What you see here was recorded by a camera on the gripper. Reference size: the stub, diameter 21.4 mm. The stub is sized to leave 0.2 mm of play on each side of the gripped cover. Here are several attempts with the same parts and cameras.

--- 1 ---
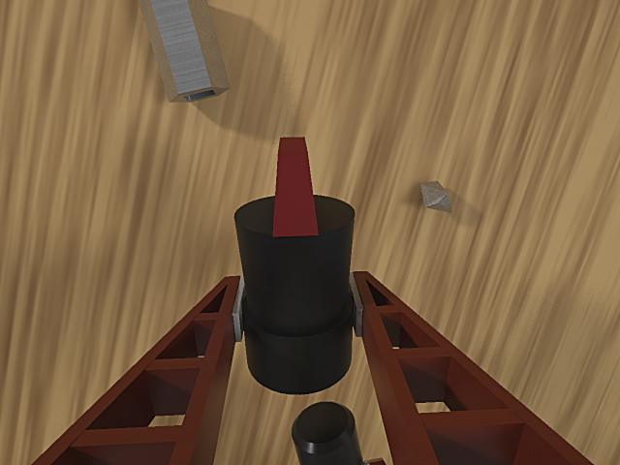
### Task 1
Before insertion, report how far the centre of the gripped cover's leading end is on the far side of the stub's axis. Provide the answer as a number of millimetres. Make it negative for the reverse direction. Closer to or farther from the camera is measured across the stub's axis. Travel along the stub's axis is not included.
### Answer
4.5
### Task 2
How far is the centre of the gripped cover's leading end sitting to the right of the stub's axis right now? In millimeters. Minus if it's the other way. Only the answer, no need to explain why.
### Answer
-2.0
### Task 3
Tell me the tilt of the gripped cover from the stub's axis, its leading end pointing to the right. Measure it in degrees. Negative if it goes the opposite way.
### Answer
-9
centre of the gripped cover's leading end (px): (299, 355)
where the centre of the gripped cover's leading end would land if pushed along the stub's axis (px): (313, 412)

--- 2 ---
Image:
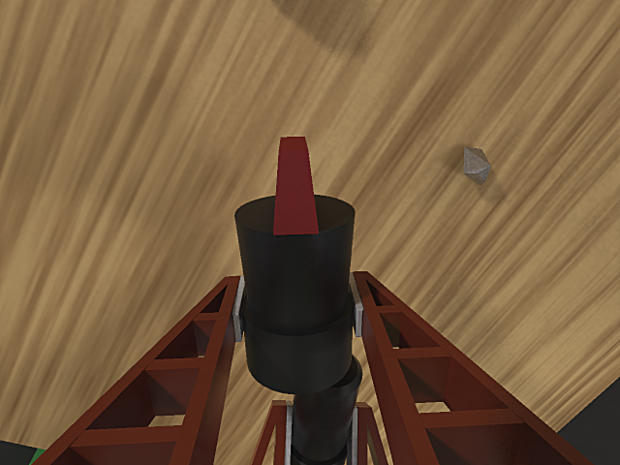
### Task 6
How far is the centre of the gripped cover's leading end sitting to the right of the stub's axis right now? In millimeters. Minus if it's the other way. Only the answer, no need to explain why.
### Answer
-10.6
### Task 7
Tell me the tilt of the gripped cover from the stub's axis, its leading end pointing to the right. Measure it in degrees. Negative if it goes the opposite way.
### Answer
8
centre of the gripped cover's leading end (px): (299, 355)
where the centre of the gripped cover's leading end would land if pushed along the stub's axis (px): (298, 362)

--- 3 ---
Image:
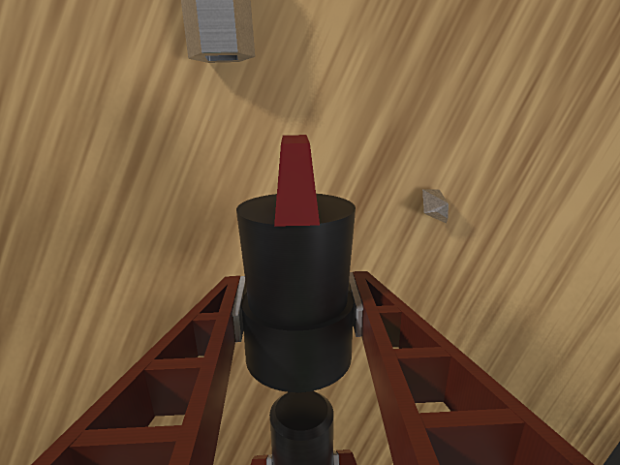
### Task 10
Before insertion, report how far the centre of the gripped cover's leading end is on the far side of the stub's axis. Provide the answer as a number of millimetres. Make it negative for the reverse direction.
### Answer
2.0
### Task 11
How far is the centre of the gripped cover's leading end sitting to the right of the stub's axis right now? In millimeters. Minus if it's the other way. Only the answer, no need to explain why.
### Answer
-0.5
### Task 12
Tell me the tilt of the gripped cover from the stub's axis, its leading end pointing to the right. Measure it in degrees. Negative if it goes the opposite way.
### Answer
0
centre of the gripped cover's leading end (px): (298, 355)
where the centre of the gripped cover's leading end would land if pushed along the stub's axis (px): (300, 404)
